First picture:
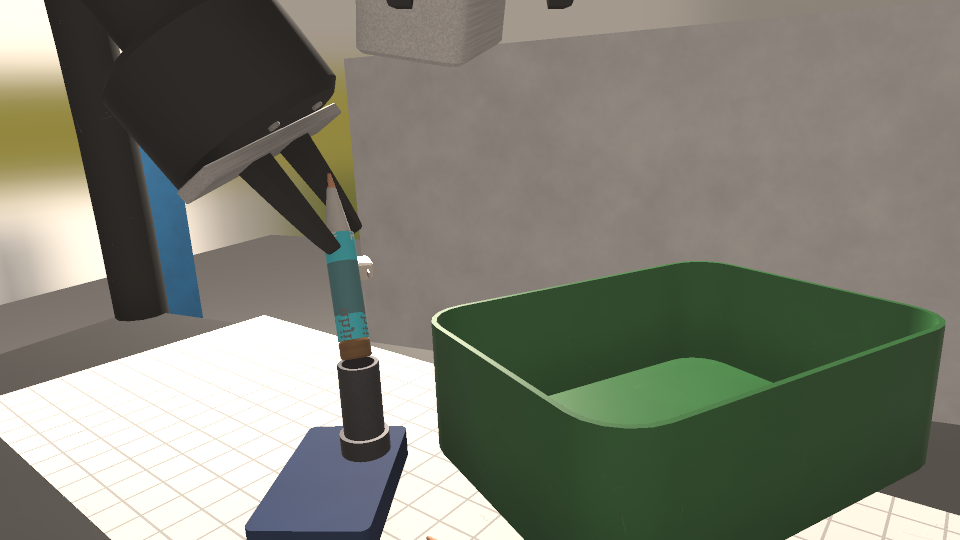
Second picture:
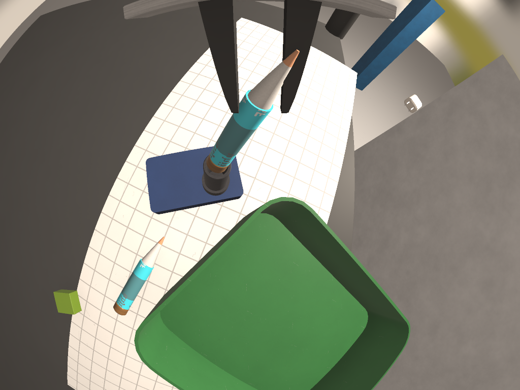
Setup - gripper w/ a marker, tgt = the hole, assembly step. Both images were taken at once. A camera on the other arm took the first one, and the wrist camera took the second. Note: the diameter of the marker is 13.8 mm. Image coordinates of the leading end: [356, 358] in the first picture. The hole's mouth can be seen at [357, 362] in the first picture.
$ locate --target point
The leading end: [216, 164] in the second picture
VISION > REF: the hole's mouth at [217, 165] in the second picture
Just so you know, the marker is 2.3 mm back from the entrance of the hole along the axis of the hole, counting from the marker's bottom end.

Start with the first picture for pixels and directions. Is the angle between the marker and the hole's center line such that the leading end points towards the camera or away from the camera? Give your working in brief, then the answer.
If it were straight, the marker would be seen about 69° from end-on
It's seen about 90° from end-on
Its upper end leans 90 - 69 = 21° away from the camera, so its leading end points towards the camera
So: towards
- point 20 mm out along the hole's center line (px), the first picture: [353, 319]
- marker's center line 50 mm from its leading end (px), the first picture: [340, 248]
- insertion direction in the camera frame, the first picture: [0.04, 0.97, 0.24]
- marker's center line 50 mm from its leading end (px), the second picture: [252, 109]
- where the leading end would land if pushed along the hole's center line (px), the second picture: [216, 165]
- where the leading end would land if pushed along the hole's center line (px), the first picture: [357, 363]
